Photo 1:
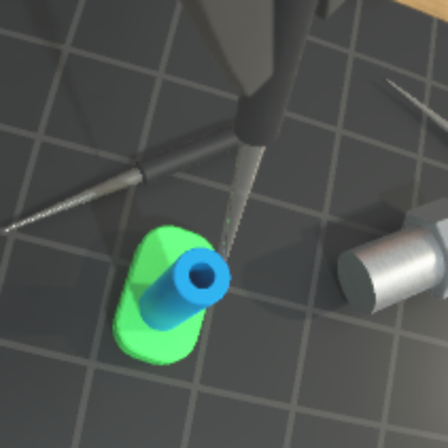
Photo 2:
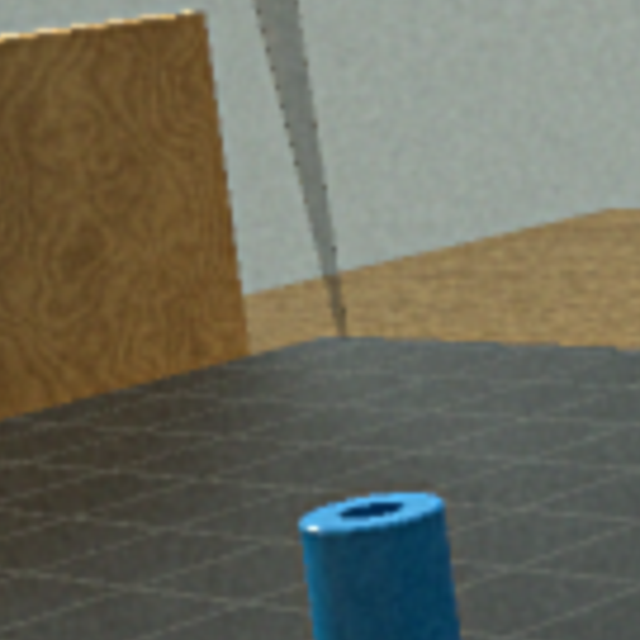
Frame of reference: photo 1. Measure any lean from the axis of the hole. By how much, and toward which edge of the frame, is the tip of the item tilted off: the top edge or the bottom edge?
16° toward the bottom edge

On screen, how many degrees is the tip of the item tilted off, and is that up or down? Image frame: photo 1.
16°, down

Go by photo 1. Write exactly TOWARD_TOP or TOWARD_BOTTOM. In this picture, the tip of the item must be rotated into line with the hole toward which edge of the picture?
TOWARD_TOP

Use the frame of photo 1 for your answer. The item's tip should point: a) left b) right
a
